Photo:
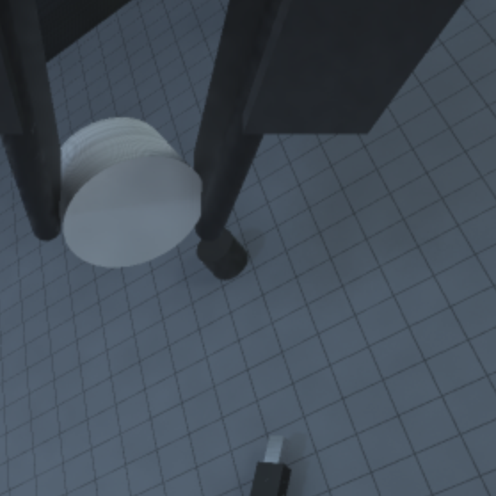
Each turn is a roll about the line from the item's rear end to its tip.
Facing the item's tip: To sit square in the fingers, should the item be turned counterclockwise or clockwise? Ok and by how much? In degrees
counterclockwise, 22 degrees
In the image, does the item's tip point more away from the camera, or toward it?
away
